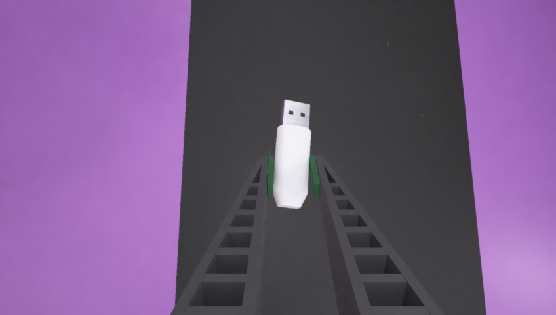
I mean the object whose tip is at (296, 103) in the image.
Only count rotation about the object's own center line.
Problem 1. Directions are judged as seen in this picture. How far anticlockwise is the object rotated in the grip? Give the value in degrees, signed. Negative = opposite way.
-16
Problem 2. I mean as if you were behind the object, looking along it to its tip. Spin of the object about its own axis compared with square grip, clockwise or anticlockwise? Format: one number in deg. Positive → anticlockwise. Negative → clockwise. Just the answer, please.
-16
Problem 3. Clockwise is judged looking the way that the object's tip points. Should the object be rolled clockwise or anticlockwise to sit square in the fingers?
Anticlockwise
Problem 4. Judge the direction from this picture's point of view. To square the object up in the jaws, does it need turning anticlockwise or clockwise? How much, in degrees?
16° anticlockwise
